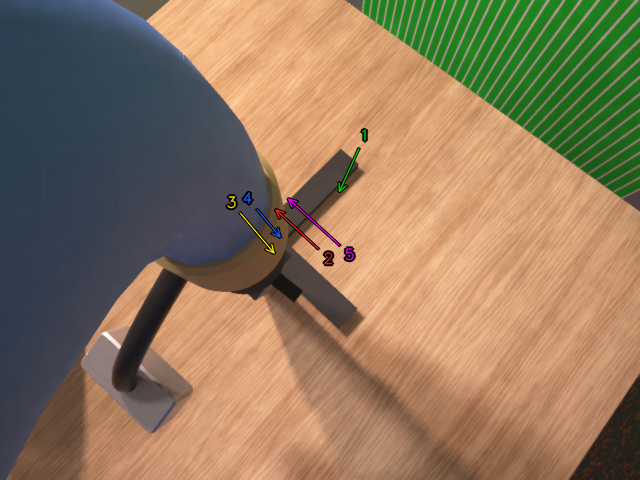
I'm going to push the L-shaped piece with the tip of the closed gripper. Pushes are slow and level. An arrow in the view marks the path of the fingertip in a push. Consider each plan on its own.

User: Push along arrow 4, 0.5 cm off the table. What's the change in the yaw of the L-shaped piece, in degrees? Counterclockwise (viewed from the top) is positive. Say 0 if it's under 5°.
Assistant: 11

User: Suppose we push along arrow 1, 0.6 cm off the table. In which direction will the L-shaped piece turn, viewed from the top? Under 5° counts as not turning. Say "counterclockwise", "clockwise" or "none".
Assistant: none

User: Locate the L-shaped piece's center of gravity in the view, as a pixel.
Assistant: [307, 235]
